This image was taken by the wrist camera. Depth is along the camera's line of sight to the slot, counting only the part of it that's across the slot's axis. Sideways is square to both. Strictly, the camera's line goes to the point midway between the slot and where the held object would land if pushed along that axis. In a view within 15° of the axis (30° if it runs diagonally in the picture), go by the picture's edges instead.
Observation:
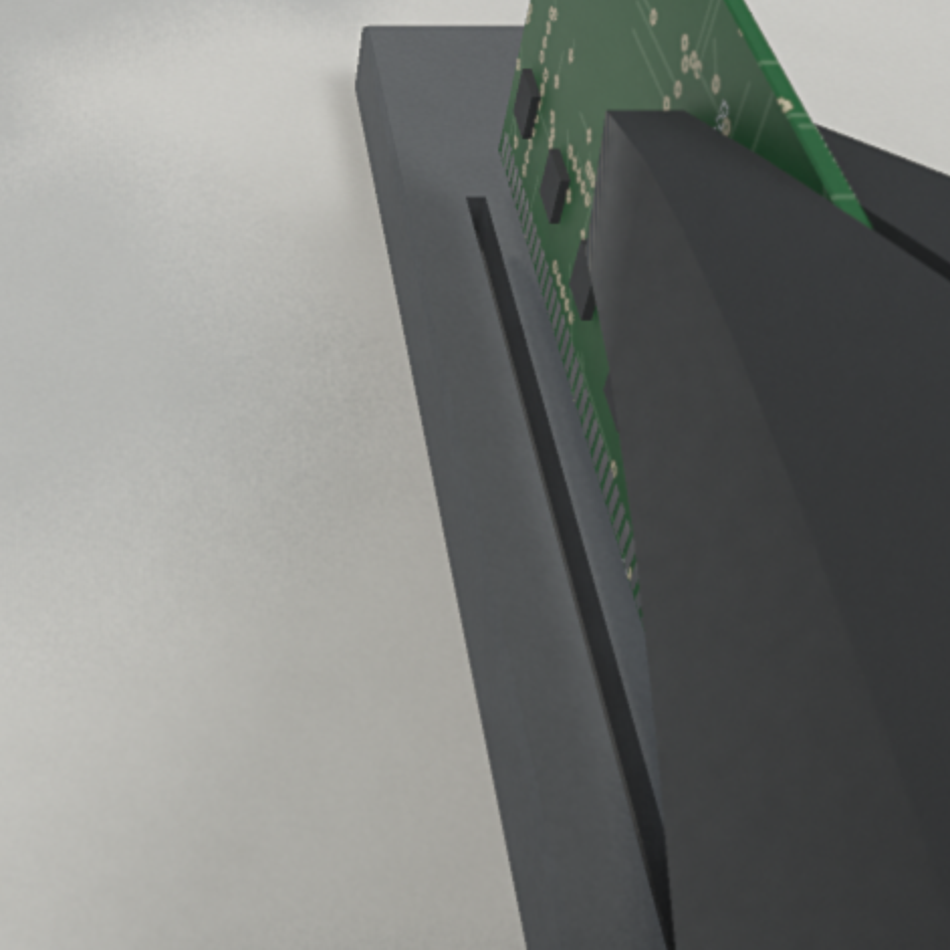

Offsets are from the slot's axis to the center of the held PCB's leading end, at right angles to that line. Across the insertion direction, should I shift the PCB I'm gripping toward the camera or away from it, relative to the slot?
I should shift it away from the camera.
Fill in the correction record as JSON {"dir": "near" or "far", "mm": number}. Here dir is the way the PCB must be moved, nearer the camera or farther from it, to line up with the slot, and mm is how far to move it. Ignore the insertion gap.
{"dir": "far", "mm": 3}
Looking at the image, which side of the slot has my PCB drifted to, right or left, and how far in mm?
Right, 3 mm
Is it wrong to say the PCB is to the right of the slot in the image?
No
